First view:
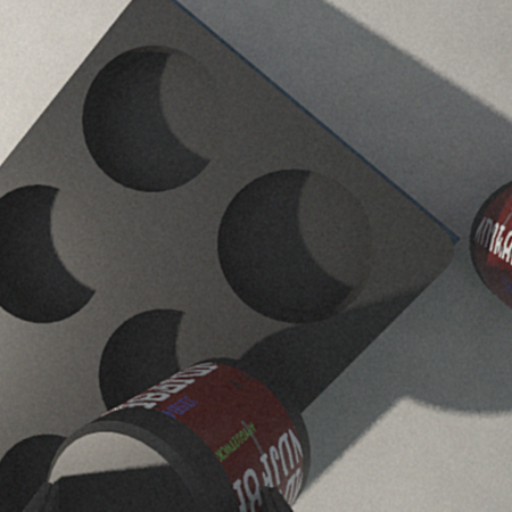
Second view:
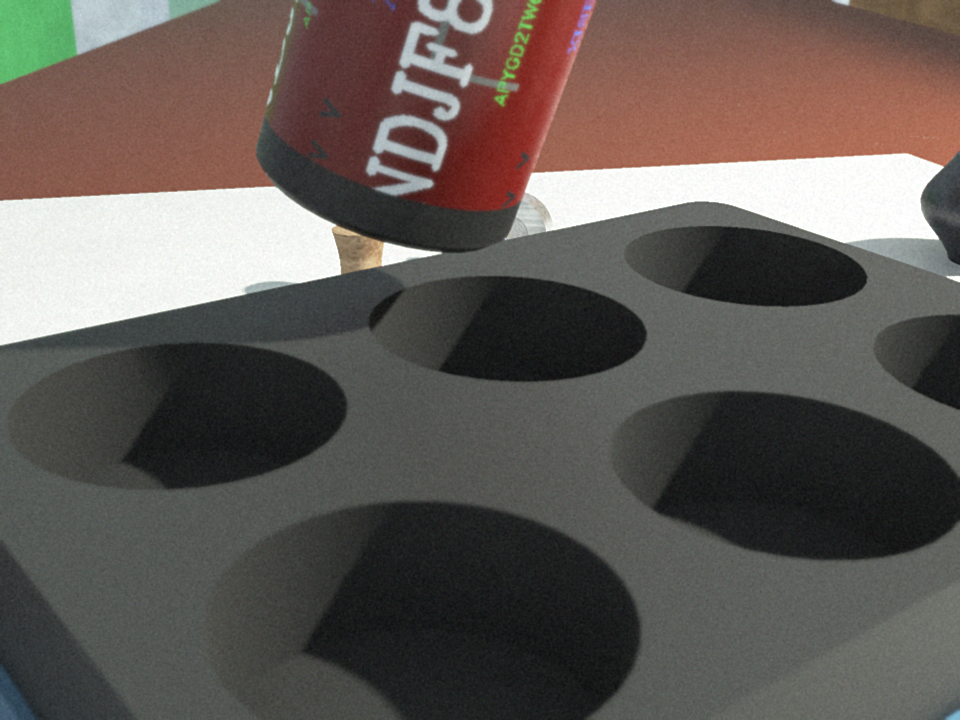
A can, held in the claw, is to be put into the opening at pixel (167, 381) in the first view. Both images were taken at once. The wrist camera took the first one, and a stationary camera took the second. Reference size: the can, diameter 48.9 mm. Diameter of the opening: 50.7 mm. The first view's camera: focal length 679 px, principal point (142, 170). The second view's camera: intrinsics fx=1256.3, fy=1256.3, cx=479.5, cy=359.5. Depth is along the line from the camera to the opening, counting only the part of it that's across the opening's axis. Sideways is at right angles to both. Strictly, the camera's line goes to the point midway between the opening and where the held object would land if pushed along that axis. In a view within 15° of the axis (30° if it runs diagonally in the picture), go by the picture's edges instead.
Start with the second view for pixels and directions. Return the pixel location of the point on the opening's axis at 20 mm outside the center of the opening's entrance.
(513, 218)
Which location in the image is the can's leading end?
(383, 194)
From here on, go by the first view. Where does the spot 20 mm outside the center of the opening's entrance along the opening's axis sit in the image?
(153, 402)
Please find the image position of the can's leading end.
(235, 435)
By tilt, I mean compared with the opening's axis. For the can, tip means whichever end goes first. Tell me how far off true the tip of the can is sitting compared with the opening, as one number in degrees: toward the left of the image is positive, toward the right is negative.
-15°
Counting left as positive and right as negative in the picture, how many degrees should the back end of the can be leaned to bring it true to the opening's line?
-15°
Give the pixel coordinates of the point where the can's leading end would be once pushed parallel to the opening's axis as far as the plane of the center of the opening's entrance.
(243, 412)
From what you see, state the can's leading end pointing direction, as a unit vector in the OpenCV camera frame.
[0.53, -0.02, 0.85]
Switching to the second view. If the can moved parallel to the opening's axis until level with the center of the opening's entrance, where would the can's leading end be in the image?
(382, 293)
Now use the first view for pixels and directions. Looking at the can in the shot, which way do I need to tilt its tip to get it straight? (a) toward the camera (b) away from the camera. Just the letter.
b
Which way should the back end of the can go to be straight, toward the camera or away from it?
Toward the camera, by 8°.
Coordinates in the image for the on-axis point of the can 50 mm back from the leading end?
(150, 507)
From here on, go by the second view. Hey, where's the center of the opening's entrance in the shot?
(507, 323)
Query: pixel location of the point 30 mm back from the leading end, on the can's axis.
(432, 40)
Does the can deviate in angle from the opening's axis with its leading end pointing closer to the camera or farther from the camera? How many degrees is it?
farther, 4 deg
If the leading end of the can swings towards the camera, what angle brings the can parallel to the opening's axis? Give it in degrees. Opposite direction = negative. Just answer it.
4
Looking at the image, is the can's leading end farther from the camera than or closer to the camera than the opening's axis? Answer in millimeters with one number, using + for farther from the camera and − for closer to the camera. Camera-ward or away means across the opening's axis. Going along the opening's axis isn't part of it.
13.2
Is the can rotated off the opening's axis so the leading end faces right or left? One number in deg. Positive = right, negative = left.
-16
